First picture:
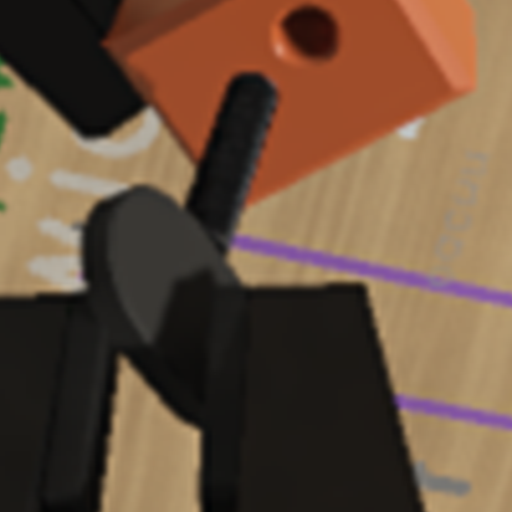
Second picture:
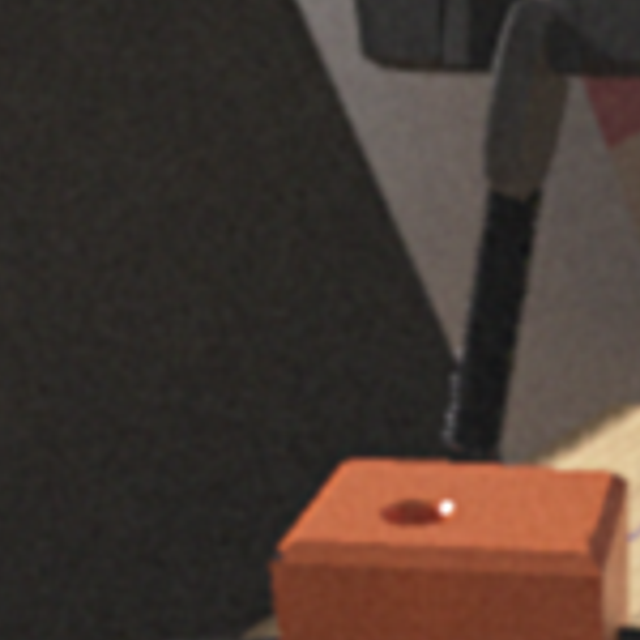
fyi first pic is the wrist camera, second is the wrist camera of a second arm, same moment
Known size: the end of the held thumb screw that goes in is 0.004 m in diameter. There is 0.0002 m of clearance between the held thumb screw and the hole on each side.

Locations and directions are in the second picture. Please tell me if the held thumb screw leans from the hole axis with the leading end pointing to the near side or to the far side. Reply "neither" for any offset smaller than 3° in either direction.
neither

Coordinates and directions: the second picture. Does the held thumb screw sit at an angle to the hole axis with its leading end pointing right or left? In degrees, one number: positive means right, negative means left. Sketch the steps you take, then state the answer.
Leading end at x=473, y=445
20 mm back along its center line: x=521, y=150
If it were straight, that would be at x=460, y=147
The difference has a component of 62.1 px right
At about 15.8 px/mm, that's 62.1 / 15.8 = 3.9 mm
Its rear end leans asin(3.9 / 20) = 11° that way, so its leading end points left
So: -11
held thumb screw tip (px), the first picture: x=253, y=91
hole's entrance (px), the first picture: x=306, y=35
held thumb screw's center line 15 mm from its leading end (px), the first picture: x=208, y=222
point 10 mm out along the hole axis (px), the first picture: x=297, y=94
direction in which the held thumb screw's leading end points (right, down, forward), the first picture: [0.15, -0.60, 0.79]
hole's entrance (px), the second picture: x=417, y=512
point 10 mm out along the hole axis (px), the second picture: x=408, y=375
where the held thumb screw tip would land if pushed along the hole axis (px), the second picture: x=476, y=514
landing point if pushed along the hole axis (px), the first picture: x=259, y=61

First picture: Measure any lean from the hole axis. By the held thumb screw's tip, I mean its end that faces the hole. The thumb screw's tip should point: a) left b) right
a

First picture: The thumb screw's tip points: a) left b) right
b

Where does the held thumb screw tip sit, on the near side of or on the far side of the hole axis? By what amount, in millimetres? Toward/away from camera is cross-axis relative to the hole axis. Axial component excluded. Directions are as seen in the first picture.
2.8 mm to the far side

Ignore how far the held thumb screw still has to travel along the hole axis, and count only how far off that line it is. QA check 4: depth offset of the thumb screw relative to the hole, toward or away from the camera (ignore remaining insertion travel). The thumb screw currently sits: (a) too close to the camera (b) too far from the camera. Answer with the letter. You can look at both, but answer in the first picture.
b
